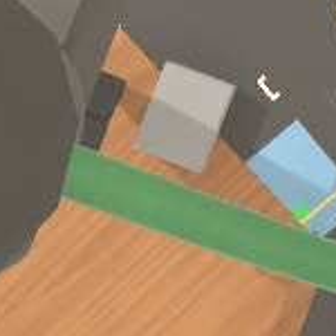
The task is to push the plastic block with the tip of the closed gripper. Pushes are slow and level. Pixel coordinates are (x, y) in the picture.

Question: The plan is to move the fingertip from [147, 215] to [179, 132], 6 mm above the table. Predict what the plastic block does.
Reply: It slides along with almost no turn.
